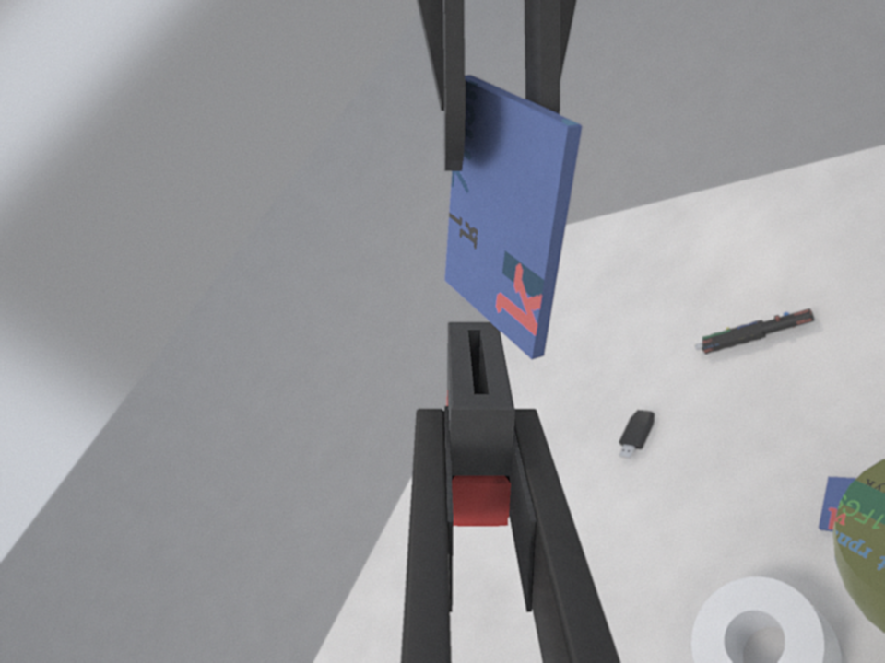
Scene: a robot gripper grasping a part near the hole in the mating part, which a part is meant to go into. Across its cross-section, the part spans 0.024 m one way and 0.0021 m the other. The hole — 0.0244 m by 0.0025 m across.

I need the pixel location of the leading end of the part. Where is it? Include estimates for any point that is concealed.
[490, 316]
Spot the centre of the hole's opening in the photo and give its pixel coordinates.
[477, 359]
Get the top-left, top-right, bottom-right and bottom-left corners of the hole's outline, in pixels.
[467, 329], [480, 329], [489, 394], [473, 394]
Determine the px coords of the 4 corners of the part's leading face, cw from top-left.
[444, 281], [455, 279], [544, 357], [531, 361]
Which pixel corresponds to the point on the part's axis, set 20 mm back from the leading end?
[504, 189]
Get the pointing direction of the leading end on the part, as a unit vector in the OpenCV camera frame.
[-0.05, 0.84, 0.54]
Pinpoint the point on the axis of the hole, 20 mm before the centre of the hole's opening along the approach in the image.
[480, 257]
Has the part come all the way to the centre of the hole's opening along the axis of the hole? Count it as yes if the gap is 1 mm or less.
no
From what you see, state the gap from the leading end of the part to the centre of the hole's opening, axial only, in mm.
17.6
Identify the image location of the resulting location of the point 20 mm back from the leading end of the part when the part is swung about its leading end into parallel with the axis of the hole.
[495, 183]
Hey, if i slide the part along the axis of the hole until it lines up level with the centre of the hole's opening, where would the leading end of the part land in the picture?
[486, 415]
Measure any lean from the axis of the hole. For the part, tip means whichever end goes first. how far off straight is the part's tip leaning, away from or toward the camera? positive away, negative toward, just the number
+6.4°
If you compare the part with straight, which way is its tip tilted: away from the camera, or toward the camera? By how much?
Away from the camera, 6.4 degrees
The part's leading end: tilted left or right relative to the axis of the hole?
left
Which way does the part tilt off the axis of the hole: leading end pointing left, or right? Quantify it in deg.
3.4 degrees left
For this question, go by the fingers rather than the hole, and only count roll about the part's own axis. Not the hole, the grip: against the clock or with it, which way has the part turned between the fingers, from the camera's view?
against
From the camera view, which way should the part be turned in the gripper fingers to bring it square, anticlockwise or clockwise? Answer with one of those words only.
clockwise
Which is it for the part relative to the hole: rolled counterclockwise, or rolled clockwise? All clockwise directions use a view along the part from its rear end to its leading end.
counterclockwise
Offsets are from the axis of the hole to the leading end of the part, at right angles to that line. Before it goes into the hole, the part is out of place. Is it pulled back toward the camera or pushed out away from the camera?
Pulled back
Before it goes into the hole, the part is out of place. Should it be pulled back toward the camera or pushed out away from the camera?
Pushed out
